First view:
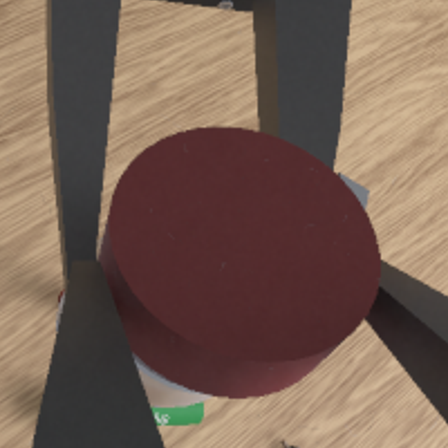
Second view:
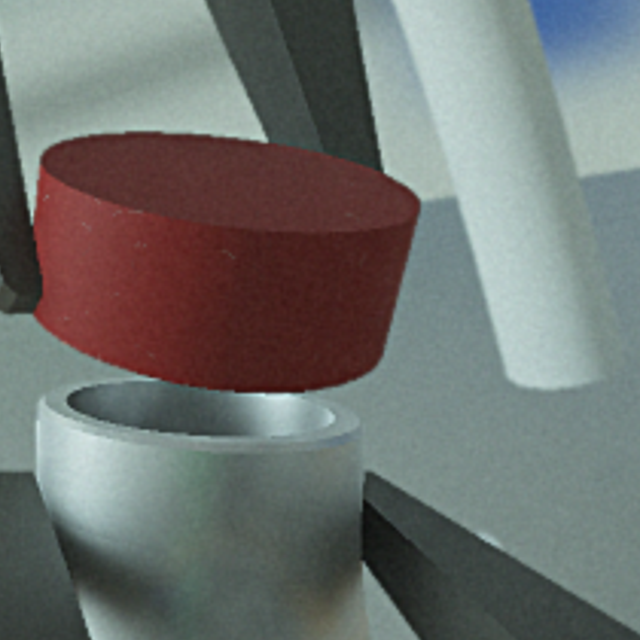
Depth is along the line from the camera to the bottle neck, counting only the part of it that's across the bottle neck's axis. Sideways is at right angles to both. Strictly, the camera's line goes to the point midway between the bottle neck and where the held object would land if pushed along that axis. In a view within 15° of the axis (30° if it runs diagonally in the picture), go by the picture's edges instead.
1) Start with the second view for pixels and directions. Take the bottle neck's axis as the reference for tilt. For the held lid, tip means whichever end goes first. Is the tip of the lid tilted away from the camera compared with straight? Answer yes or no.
yes
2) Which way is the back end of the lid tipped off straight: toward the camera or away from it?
The back end is tipped toward the camera.
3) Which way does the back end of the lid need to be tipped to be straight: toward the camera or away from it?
The back end needs to be tipped away from the camera.
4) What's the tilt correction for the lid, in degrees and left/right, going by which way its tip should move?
7° right
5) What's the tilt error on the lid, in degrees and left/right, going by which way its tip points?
7° left
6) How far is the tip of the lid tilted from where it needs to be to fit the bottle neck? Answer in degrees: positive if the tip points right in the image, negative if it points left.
-7°
